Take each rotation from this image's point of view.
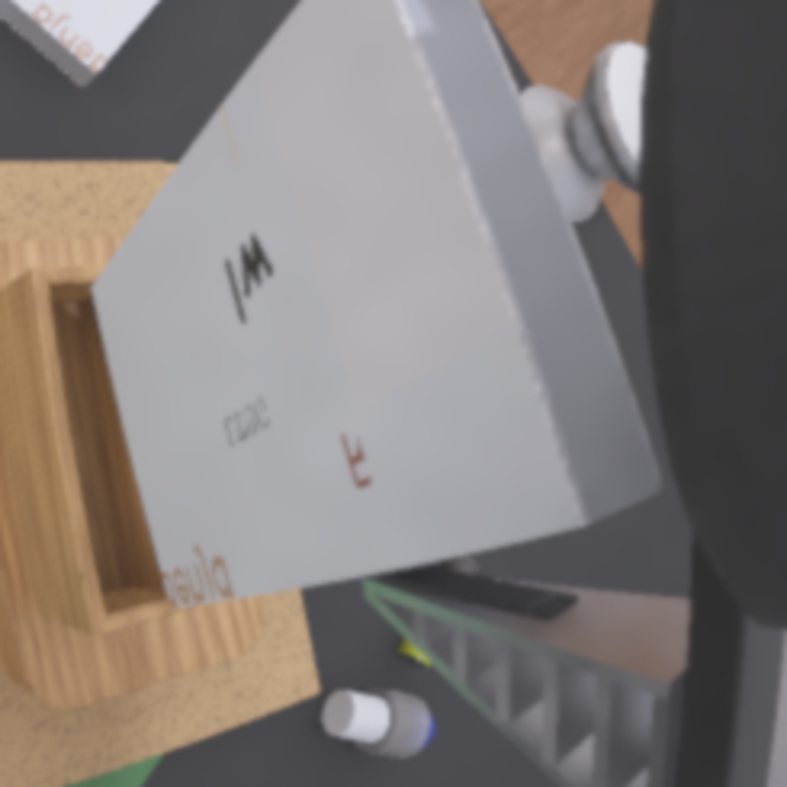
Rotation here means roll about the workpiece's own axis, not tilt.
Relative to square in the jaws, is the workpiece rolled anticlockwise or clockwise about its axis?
anticlockwise
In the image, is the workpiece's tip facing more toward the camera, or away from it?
away
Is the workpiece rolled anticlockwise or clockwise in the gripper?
anticlockwise
